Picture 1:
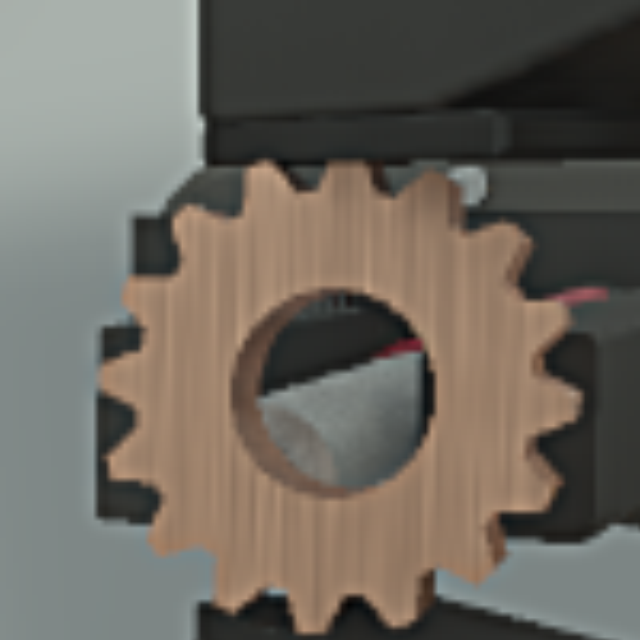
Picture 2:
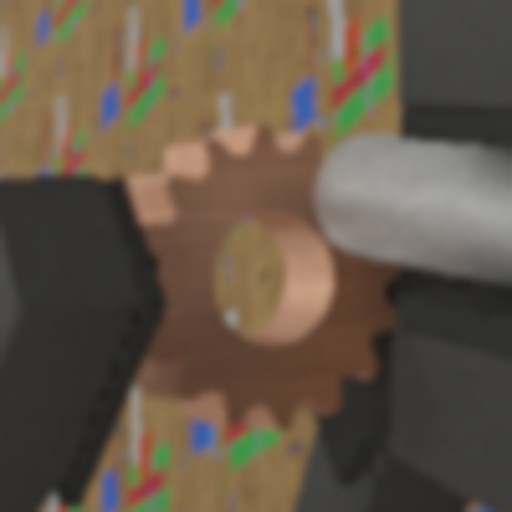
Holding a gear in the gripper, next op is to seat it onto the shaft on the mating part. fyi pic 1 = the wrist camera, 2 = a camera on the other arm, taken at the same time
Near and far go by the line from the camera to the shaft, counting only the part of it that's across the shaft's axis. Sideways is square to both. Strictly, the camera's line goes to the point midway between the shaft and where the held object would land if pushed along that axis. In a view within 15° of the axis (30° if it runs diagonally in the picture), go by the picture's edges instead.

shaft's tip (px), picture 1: (247, 489)
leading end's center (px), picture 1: (355, 389)
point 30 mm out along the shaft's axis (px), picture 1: (40, 573)
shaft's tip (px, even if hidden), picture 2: (358, 193)
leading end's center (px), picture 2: (274, 278)
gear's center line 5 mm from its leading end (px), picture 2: (245, 277)
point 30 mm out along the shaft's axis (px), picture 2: (209, 171)
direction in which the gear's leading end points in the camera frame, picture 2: [0.29, -0.15, -0.95]
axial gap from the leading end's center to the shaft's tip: 2.7 mm
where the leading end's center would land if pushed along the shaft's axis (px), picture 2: (289, 282)
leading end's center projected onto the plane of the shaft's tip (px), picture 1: (367, 385)

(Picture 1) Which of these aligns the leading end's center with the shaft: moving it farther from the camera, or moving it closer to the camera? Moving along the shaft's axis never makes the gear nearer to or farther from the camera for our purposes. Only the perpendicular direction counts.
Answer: farther

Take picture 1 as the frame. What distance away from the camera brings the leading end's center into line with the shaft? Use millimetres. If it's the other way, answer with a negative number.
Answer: 8.2

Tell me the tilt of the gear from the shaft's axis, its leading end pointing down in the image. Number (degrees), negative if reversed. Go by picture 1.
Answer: 1.2

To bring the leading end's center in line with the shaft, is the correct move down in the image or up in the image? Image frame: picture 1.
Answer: down

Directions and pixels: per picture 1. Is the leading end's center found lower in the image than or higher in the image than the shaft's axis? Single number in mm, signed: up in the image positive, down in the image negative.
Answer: 2.9

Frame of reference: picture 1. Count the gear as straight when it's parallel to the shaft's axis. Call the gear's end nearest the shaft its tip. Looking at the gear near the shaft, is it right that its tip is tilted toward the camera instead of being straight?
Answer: No

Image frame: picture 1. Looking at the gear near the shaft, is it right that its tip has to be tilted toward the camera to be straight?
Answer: Yes
